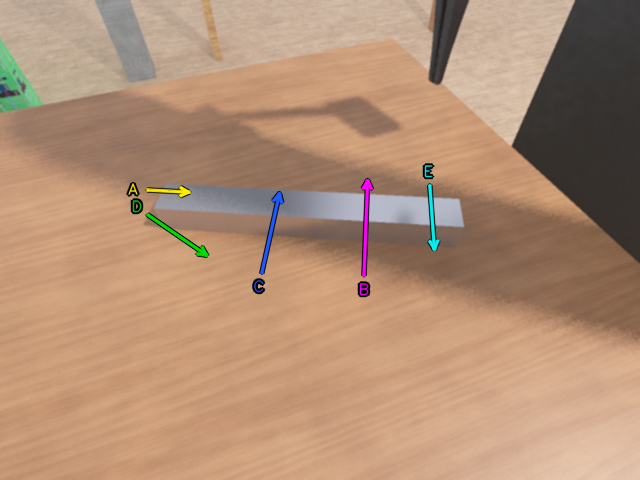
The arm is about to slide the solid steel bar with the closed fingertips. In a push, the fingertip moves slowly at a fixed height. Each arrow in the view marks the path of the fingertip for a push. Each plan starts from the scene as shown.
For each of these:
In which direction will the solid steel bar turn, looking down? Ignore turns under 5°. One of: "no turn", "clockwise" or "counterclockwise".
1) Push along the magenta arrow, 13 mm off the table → counterclockwise
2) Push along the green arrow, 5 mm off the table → counterclockwise
